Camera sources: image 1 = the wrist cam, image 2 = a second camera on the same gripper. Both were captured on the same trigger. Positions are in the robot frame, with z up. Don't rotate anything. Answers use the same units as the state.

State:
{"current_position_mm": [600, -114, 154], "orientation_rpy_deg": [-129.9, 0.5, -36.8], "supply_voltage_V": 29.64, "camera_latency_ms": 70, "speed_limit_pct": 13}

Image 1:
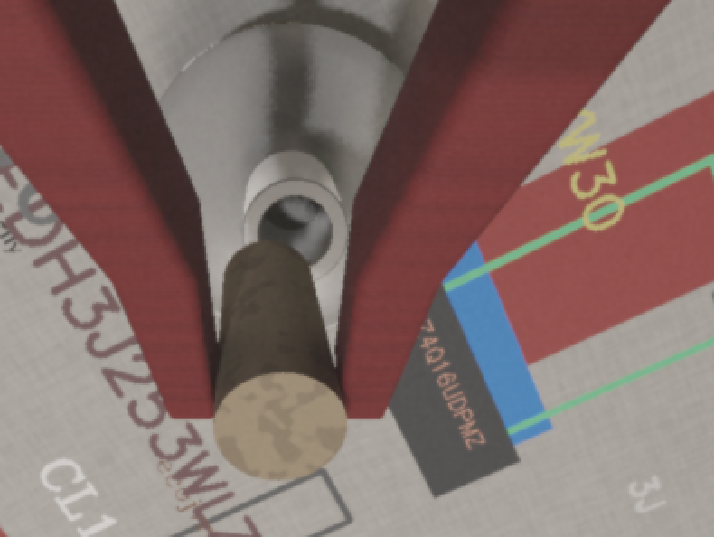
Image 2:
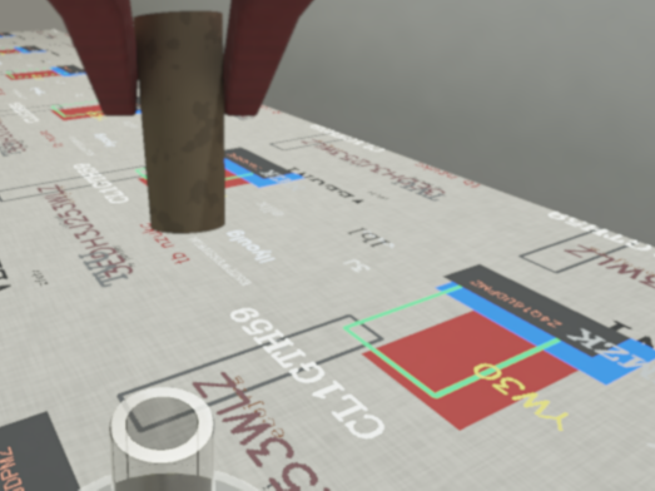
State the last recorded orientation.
[-129.9, 0.5, -36.8]
